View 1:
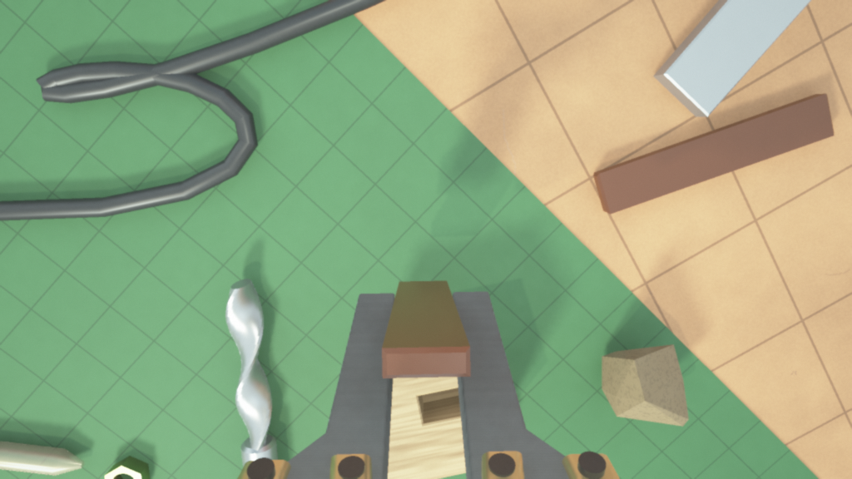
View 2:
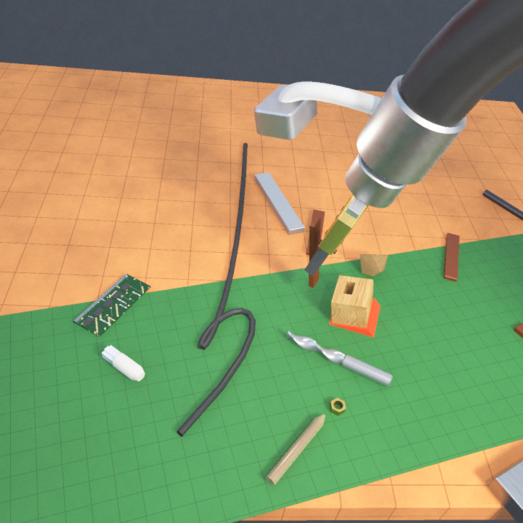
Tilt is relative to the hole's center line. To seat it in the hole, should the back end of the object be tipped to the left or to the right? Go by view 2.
left
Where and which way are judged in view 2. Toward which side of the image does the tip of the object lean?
Left
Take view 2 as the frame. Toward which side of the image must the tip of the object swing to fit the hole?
Right
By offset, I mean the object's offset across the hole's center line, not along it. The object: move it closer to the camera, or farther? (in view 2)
Closer
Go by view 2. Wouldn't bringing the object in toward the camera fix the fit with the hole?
Yes
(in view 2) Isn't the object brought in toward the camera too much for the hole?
No
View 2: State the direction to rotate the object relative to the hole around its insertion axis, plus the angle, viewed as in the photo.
counterclockwise, 10.6°
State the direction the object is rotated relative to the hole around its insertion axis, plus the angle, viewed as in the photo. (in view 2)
clockwise, 10.6°
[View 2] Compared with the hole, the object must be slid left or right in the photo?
Right
